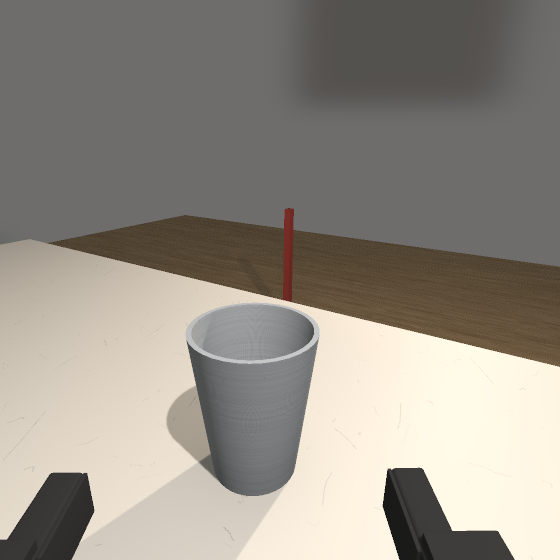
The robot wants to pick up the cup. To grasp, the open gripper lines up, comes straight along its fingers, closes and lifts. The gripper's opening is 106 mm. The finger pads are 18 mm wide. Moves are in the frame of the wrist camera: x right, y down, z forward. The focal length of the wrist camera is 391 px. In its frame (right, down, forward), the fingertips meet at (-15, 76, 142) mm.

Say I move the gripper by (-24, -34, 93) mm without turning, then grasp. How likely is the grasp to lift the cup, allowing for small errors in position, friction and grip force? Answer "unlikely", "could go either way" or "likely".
unlikely

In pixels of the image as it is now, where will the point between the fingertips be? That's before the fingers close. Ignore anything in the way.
(215, 350)

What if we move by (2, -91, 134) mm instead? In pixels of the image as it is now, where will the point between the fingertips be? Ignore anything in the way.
(262, 259)
